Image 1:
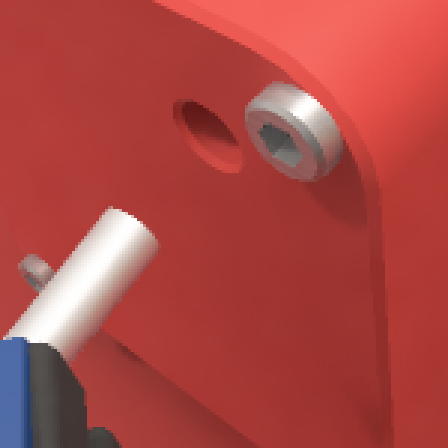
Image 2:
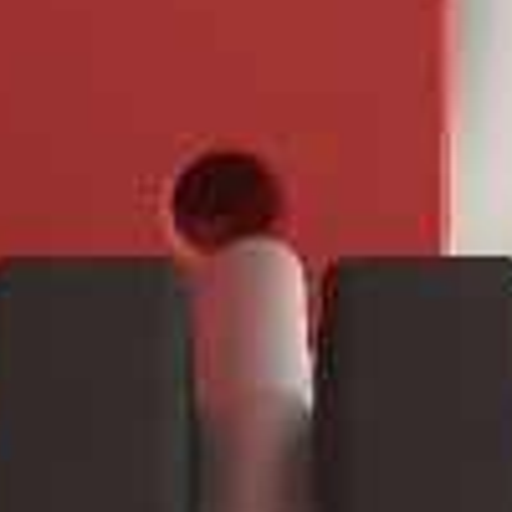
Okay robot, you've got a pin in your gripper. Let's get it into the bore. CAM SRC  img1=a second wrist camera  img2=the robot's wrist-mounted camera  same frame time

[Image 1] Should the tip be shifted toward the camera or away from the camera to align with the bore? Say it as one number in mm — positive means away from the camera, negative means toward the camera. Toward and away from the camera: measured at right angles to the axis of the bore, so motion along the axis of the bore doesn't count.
2.1

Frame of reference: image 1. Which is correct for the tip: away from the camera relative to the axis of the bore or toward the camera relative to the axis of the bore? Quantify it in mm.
2.1 mm toward
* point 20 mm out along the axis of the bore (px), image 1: [14, 317]
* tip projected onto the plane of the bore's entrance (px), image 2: [242, 248]
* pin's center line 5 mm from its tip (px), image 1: [90, 284]
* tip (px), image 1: [133, 230]
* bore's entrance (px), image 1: [207, 136]
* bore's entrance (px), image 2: [224, 207]

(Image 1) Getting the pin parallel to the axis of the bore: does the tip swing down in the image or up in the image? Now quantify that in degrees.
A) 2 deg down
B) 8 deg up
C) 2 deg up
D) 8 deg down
D

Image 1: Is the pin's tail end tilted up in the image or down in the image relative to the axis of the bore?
down
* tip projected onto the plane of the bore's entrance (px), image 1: [228, 141]
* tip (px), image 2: [255, 282]
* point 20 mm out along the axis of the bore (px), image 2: [252, 278]
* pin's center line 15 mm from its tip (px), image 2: [255, 387]

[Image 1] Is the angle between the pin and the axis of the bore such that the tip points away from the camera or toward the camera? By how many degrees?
0 deg

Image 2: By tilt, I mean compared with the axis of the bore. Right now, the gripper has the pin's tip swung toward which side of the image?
Right

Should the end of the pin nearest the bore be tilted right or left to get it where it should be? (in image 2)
left

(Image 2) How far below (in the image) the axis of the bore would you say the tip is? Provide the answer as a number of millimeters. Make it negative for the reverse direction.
2.3

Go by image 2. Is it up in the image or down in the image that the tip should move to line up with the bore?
up
